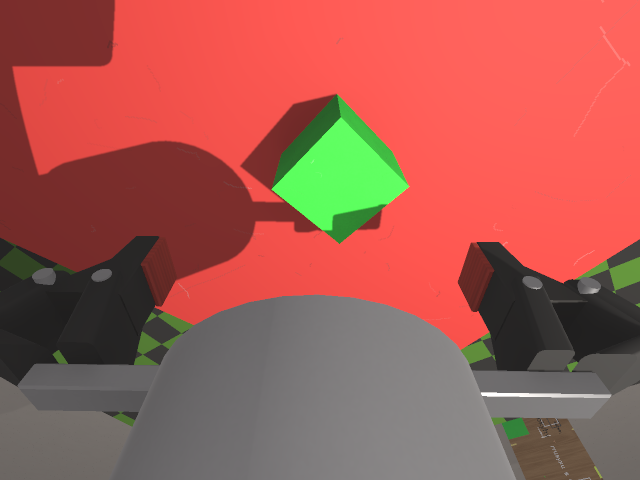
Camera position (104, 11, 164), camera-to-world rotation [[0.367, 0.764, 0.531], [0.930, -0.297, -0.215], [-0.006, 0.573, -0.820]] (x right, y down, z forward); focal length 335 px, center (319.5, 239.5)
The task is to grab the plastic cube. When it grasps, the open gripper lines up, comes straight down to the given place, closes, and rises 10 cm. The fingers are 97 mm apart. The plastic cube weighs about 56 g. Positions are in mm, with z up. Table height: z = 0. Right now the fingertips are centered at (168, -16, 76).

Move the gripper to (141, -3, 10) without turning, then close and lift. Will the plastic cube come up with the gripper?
No.
